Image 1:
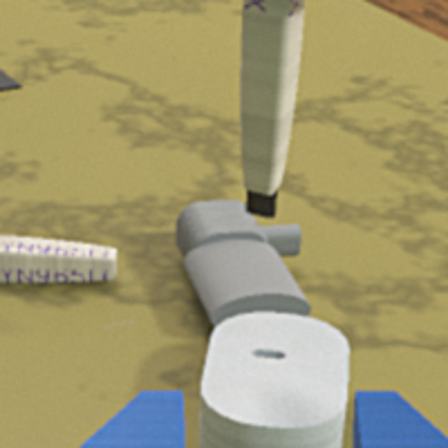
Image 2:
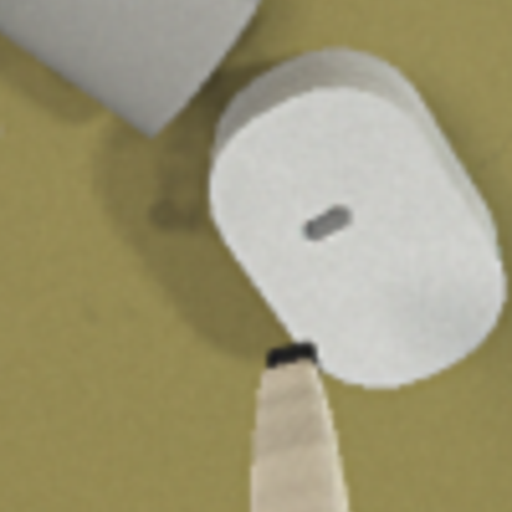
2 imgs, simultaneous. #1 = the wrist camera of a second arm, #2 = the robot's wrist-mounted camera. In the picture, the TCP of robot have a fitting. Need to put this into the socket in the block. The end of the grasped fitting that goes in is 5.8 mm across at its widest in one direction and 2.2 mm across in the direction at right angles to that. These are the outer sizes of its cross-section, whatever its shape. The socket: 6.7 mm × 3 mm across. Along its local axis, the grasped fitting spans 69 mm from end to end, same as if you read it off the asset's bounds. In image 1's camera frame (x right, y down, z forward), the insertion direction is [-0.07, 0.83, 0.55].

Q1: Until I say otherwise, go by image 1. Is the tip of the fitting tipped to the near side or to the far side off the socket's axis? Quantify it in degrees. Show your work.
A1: If it were straight, the fitting would be seen about 65° from end-on
It's seen about 59° from end-on
Its tail end leans 65 - 59 = 6° to the near side, so its tip points to the far side
Answer: far side, 6°
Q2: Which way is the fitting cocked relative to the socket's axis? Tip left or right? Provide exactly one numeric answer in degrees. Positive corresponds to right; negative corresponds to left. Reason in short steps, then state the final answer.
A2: Tip at (260, 213)
30 mm back along its center line: (270, 60)
If it were straight, that would be at (272, 54)
The difference has a component of 1.6 px left
At about 5.87 px/mm, that's 1.6 / 5.87 = 0.3 mm
Its tail end leans asin(0.3 / 30) = 1° that way, so its tip points right
Answer: 1
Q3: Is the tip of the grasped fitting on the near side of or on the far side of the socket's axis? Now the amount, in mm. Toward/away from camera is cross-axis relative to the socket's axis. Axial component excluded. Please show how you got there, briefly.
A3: Image 1: tip at (260, 213), socket at (268, 353)
Image 2: tip at (291, 351), socket at (326, 225)
Let g be the gap along the axis, d the offset away from image 1's camera, and s the offset to the right in image 1
s ≈ -3.5 mm
In image 1 it looks 25.4 mm out along the axis: 0.86 g + 0.52 d = 25.4
In image 2 it looks 13.4 mm out along the axis: 0.46 g - 0.75 d - 0.47 s = 13.4
Solving: g = 28.5 mm, d = 1.8 mm
Answer: far side, 1.8 mm
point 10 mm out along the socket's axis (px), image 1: (272, 308)
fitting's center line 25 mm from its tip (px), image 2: (300, 503)
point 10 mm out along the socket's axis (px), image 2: (327, 265)
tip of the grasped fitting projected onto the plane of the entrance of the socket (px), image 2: (293, 228)
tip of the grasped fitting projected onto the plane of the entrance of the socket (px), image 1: (250, 346)
